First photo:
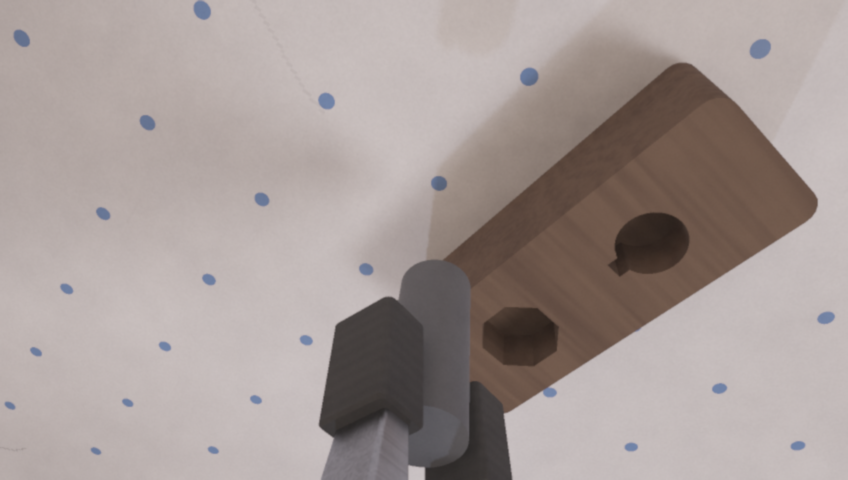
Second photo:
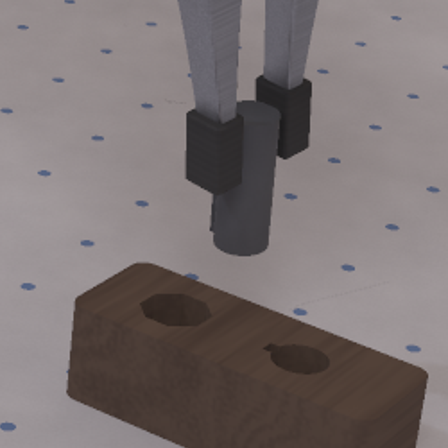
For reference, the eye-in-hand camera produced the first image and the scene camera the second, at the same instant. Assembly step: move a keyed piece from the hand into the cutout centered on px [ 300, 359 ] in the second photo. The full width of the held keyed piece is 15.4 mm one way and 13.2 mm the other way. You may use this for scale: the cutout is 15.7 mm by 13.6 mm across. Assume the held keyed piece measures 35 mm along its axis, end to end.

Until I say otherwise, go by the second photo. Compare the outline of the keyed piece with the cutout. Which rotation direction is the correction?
Counterclockwise

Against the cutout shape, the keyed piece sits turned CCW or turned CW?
CW

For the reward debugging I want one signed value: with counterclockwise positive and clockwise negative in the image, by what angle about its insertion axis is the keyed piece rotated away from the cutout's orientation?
-12°

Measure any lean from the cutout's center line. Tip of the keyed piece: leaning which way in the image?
Right

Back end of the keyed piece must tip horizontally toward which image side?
Right

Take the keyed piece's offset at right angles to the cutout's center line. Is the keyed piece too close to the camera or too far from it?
Too far

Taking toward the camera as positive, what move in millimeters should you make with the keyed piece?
37 mm

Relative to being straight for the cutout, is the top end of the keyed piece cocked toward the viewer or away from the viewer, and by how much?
Toward the viewer, 3°

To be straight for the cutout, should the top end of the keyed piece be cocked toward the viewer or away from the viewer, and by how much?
Away from the viewer, 3°

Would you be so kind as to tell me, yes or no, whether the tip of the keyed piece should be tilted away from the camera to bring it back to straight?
No

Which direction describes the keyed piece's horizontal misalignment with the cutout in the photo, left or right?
Left

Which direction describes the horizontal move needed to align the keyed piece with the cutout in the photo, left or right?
Right

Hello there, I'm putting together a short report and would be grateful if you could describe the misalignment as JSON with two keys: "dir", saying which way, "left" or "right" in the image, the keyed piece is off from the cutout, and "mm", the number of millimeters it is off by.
{"dir": "left", "mm": 17}
